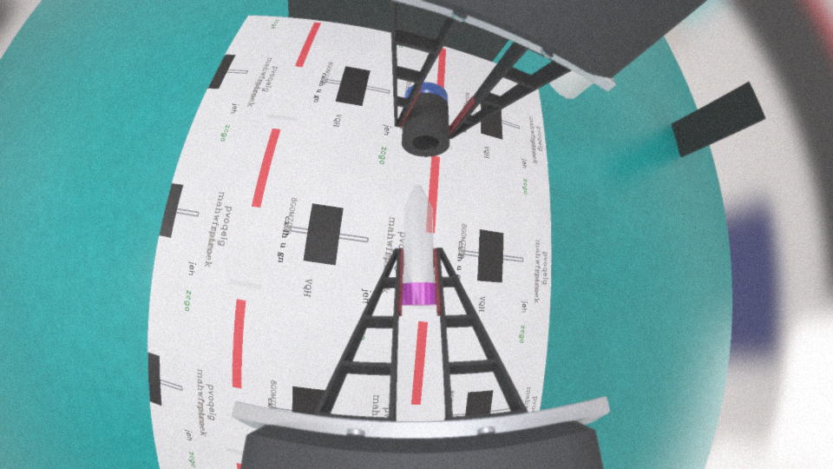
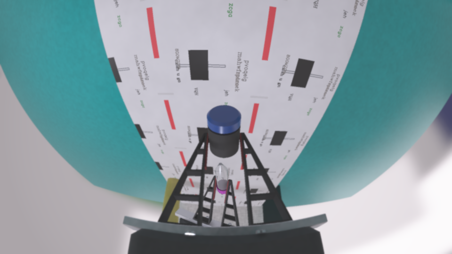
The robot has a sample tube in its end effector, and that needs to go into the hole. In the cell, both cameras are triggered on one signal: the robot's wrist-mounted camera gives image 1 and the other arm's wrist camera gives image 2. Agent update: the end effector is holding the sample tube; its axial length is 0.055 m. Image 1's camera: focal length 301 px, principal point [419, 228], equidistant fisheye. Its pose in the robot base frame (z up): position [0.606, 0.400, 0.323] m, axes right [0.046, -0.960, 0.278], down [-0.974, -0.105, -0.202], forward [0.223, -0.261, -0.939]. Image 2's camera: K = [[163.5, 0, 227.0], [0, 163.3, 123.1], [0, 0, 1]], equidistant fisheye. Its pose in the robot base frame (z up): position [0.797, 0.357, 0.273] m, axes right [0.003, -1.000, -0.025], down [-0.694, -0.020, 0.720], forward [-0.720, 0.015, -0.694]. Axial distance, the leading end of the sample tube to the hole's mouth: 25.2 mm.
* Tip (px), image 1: [417, 185]
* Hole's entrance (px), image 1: [425, 144]
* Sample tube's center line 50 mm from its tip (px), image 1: [419, 293]
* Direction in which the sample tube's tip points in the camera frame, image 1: [-0.01, -0.96, 0.28]
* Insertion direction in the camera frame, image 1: [0.02, -0.95, 0.32]
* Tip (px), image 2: [220, 164]
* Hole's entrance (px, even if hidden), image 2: [224, 146]
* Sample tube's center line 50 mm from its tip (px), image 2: [223, 186]
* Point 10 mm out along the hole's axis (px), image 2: [224, 153]
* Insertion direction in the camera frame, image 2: [0.01, -0.77, -0.64]
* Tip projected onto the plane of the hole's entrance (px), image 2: [219, 146]
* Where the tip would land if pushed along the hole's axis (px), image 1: [418, 142]

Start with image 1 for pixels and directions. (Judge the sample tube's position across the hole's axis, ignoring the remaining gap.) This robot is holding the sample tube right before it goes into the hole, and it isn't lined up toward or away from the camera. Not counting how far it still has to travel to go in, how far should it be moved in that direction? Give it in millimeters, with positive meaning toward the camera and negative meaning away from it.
-1.5 mm

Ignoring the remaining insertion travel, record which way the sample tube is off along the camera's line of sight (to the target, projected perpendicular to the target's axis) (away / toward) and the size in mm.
Toward, 1.5 mm

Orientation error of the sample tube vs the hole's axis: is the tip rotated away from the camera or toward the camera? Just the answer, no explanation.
Toward

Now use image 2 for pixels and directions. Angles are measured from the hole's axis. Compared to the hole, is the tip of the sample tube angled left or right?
Left.

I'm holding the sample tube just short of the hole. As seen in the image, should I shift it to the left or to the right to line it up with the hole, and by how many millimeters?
To the right, 3.9 mm

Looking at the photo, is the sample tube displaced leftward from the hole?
Yes
